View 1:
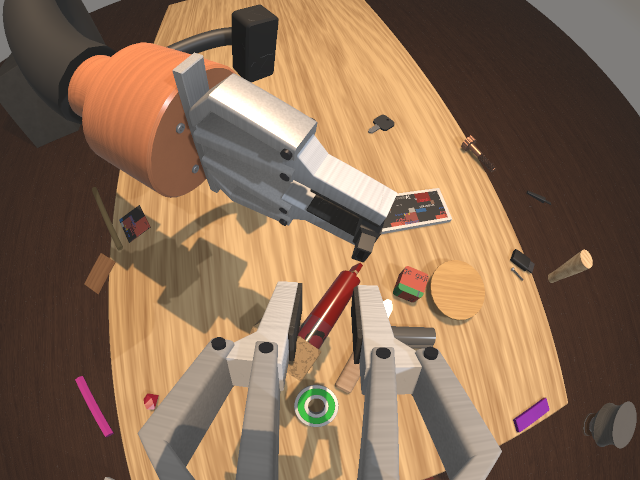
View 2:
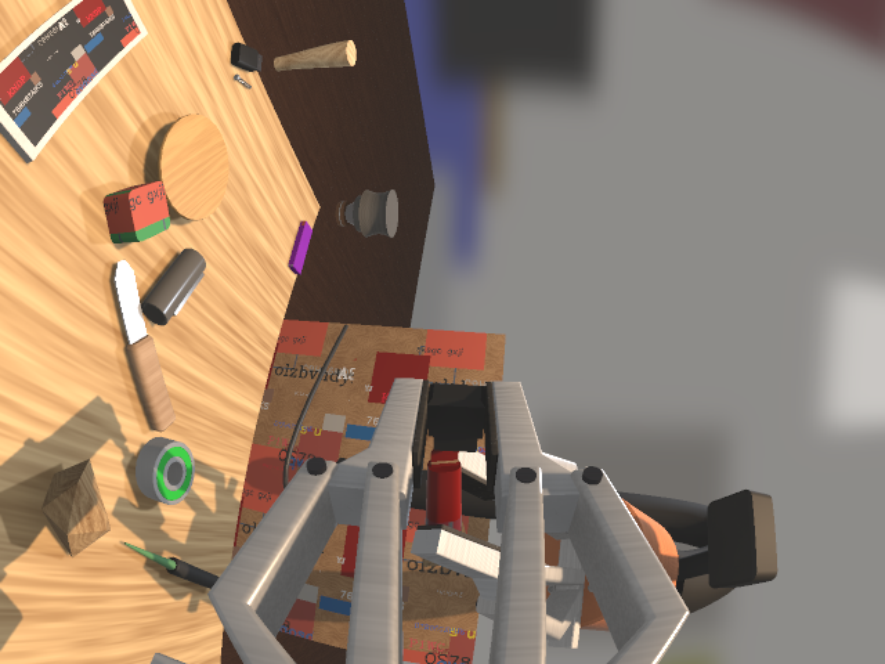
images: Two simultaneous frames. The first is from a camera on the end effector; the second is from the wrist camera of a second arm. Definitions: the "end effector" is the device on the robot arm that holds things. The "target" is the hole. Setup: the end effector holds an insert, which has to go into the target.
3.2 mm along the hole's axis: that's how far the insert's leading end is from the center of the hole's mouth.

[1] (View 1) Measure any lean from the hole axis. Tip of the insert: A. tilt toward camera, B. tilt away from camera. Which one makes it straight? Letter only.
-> A
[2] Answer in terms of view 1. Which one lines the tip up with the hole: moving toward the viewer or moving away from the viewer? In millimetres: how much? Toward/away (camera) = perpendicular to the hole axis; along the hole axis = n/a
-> Toward, 3.8 mm
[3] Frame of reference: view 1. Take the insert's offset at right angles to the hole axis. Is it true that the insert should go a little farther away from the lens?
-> No
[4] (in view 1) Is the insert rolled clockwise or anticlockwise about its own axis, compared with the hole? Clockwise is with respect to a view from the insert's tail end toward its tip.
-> Clockwise
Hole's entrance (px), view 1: (360, 256)
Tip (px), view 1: (357, 265)
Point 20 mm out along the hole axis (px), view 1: (347, 299)
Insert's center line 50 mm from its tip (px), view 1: (291, 362)
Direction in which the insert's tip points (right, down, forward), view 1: [0.55, -0.74, 0.37]
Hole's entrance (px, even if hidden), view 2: (455, 444)
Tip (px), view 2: (444, 449)
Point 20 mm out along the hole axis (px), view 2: (454, 479)
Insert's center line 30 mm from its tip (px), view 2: (443, 514)
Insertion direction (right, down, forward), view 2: [0.00, -0.82, -0.57]
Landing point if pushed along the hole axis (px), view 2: (444, 443)
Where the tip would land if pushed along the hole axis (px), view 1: (359, 259)
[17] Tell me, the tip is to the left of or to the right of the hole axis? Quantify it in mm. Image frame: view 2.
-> Left, 3.7 mm
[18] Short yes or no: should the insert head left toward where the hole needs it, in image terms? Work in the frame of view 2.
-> No
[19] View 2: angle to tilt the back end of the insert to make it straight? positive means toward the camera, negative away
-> -15.8°
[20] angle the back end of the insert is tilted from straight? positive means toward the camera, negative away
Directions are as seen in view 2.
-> +15.8°
